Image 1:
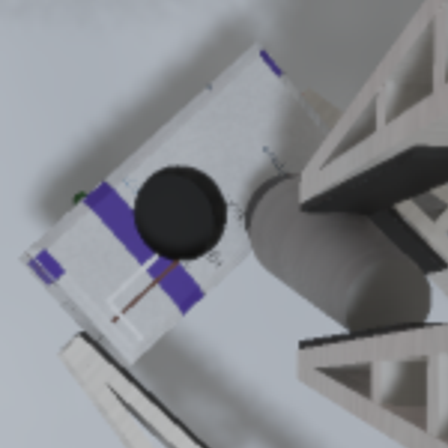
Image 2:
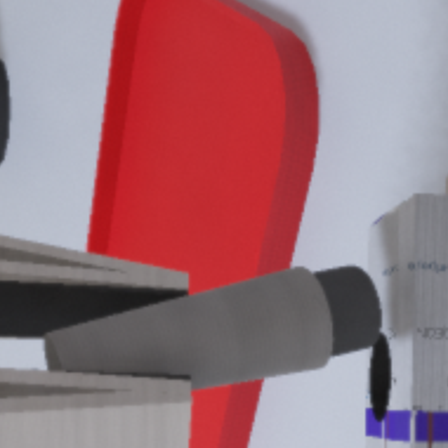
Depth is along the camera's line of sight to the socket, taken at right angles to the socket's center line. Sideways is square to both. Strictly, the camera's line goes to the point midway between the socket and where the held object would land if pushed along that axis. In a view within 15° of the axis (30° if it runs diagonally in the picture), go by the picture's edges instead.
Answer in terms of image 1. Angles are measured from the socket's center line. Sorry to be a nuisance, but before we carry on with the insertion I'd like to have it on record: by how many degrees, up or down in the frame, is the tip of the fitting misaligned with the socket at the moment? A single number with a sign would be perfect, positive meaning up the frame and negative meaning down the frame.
+17°

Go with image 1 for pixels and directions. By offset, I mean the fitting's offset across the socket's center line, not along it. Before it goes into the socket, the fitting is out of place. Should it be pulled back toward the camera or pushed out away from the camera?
Pulled back

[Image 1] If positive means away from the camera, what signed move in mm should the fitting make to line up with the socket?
-12 mm

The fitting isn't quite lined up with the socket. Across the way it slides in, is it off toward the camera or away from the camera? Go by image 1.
away

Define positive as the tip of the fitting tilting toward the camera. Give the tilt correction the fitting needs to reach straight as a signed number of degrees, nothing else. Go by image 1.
10

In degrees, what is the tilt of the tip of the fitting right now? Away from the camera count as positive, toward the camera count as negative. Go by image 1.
+10°

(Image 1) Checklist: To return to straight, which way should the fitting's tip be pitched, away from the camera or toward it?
The tip should be pitched 10° toward the camera.

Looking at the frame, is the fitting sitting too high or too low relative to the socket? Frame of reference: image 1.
Too low
